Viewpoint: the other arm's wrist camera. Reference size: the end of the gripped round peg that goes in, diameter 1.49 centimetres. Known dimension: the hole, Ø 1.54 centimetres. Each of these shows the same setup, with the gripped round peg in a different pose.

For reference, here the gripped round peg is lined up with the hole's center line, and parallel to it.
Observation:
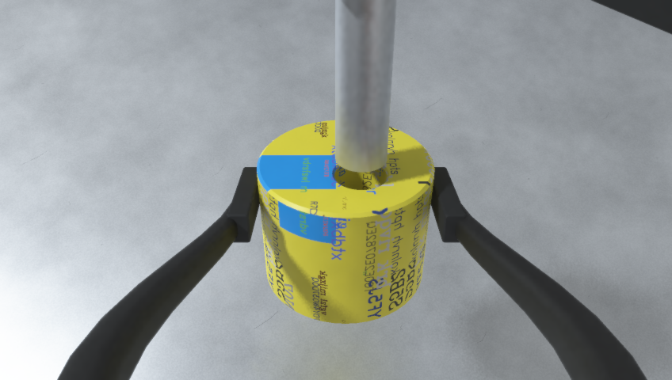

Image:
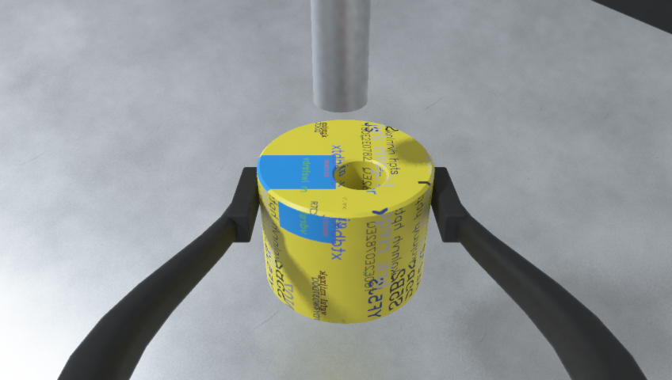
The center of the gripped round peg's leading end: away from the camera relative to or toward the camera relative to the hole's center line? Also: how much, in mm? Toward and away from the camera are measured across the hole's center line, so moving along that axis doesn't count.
3.1 mm away
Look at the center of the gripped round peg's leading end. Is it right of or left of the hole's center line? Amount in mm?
6.1 mm left
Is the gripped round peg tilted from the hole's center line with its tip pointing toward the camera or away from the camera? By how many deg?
0 deg
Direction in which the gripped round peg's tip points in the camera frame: [0.00, 0.81, 0.58]
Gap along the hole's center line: 22.2 mm

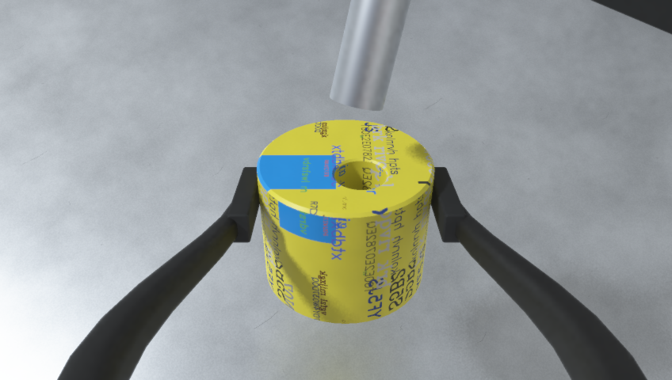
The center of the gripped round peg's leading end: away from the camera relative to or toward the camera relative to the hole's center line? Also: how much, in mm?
1.0 mm away
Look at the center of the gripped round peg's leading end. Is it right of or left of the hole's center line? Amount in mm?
1.8 mm left
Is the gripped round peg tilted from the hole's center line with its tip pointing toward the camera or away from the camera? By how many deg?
17 deg toward
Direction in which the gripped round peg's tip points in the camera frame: [-0.22, 0.92, 0.32]
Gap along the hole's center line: 22.4 mm

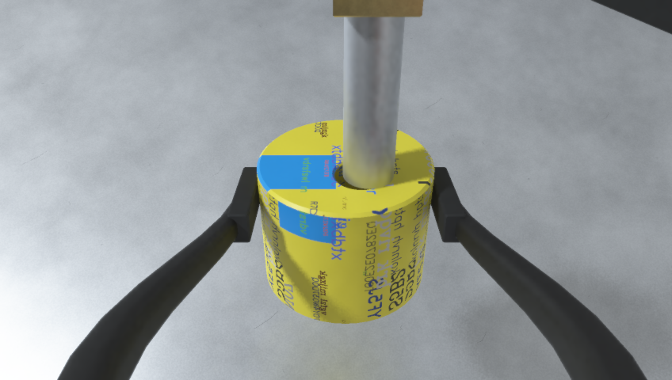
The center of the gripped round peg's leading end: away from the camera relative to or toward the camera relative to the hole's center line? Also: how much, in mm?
0.5 mm toward
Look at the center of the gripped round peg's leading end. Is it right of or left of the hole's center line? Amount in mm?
2.2 mm right
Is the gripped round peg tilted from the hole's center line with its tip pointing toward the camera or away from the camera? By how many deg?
0 deg
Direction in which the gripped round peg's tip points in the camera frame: [0.00, 0.82, 0.58]
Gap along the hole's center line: 0.1 mm

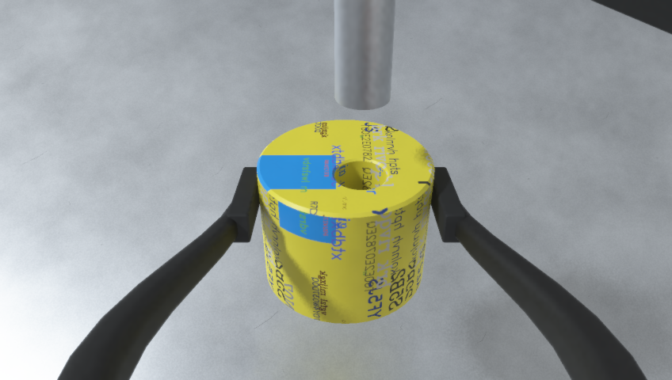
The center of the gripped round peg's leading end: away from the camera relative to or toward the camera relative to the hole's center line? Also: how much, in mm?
0.1 mm away
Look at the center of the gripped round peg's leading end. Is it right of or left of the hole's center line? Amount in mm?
0.1 mm left
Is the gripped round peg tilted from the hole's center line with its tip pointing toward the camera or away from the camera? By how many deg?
0 deg
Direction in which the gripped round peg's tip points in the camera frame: [0.01, 0.82, 0.58]
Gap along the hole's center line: 24.5 mm

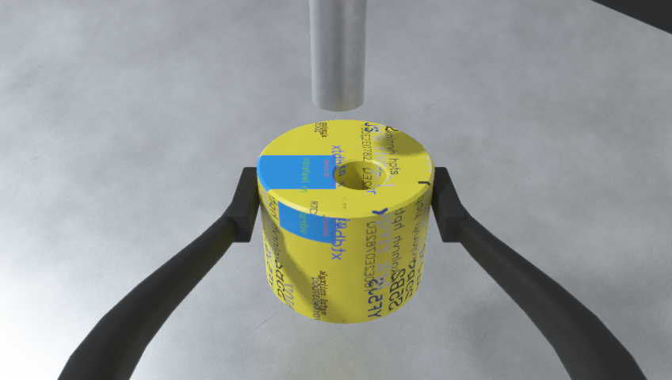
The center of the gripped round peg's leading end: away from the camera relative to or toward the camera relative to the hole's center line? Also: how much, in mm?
9.1 mm away
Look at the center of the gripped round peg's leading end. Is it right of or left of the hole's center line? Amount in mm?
6.9 mm left
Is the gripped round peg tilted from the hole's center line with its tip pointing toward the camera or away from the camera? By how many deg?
0 deg
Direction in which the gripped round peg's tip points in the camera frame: [0.00, 0.82, 0.58]
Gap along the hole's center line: 19.3 mm
